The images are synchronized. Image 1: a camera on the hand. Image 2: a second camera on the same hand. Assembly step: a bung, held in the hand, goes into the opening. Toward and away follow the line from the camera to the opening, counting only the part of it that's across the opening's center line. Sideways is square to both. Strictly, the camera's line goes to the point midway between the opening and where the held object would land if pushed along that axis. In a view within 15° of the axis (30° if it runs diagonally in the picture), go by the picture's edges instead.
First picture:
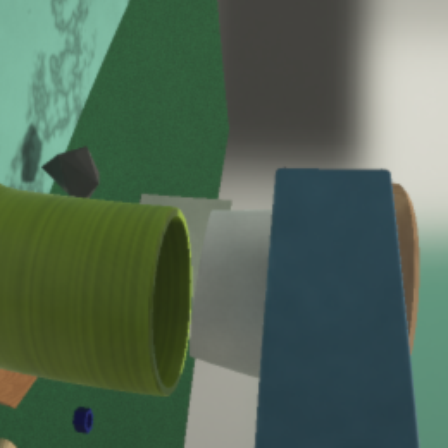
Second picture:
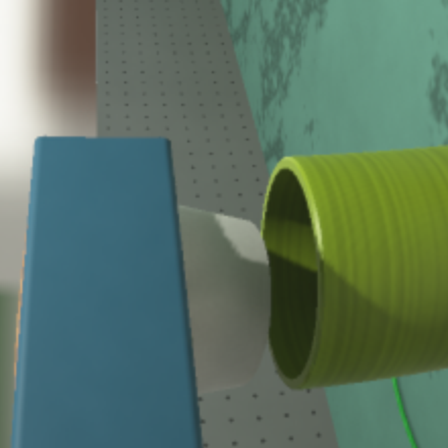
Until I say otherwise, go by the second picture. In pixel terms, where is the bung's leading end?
(240, 303)
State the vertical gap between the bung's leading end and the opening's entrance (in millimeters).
5.7
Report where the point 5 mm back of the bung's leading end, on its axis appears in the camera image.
(207, 302)
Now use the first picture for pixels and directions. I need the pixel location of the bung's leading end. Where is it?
(201, 283)
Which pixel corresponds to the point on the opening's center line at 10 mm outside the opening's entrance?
(230, 306)
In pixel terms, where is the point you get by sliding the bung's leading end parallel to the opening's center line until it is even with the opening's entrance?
(168, 280)
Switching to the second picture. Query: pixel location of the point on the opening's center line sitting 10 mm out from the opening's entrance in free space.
(217, 277)
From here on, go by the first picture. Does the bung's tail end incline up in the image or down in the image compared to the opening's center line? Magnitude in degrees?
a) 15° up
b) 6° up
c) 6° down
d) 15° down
c
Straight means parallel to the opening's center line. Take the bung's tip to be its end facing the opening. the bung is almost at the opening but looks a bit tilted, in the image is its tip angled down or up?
its tip is angled up.
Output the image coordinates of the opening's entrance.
(174, 302)
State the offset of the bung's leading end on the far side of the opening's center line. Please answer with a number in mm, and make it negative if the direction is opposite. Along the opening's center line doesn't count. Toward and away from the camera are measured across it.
-5.9
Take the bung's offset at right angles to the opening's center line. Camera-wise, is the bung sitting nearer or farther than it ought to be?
nearer
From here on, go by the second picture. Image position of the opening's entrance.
(286, 273)
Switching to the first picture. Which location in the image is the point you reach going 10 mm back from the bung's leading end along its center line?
(261, 292)
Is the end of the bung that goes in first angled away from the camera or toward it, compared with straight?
toward
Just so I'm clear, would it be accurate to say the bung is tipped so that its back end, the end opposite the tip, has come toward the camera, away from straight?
No
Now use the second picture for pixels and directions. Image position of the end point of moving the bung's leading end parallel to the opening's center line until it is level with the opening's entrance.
(277, 300)
